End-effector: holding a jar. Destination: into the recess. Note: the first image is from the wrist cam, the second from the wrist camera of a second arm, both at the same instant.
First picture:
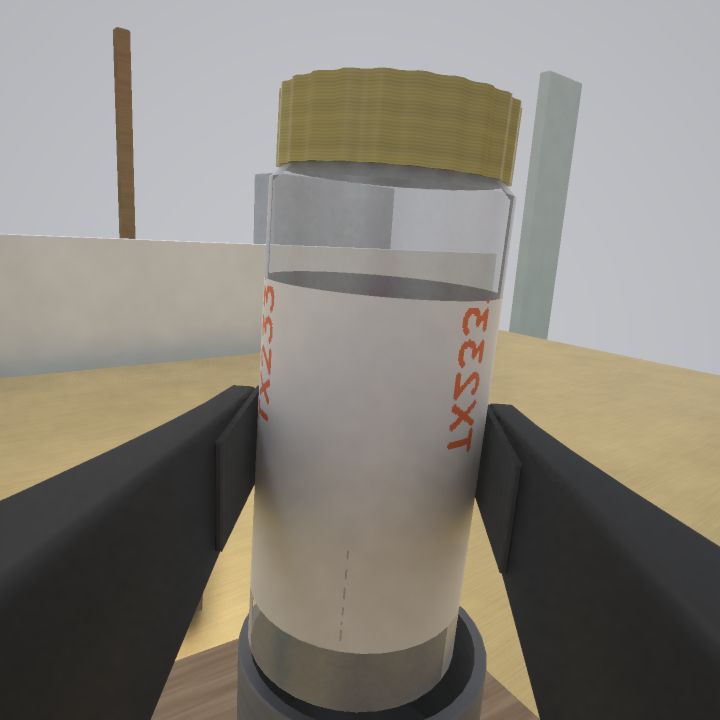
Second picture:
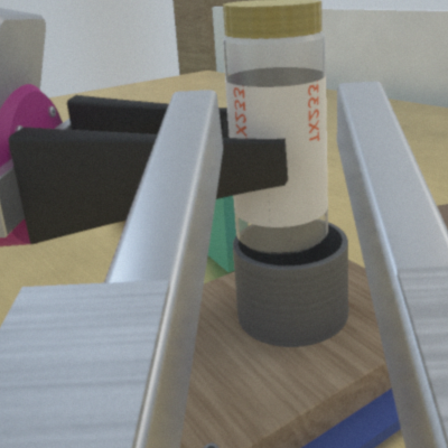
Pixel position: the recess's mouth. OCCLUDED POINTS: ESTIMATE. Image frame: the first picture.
[362, 634]
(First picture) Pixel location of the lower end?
[350, 636]
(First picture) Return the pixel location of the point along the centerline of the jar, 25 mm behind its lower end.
[360, 527]
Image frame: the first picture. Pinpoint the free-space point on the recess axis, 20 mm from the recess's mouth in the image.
[368, 550]
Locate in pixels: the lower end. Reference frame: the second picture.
[282, 233]
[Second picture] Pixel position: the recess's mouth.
[290, 239]
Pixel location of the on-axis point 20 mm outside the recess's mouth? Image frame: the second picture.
[288, 198]
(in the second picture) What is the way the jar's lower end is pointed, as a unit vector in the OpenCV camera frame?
[0.04, 0.95, 0.30]
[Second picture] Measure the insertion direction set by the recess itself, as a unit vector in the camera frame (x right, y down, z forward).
[0.04, 0.96, 0.27]
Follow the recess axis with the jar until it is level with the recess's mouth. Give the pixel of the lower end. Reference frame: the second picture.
[282, 237]
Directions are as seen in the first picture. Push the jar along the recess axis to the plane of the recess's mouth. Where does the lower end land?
[349, 644]
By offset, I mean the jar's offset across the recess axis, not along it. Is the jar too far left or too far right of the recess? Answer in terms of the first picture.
left
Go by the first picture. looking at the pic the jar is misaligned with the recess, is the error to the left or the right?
to the left
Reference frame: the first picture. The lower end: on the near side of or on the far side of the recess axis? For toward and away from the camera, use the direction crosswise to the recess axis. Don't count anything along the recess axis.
near side
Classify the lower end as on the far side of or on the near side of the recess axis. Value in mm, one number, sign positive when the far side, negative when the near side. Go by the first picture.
-3.4
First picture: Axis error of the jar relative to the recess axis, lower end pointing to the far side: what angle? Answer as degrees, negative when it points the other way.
0
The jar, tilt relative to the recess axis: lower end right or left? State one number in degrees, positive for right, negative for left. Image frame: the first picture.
-1
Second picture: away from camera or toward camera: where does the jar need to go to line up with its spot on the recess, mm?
toward camera, 2.5 mm
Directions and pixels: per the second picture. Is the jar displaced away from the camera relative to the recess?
Yes
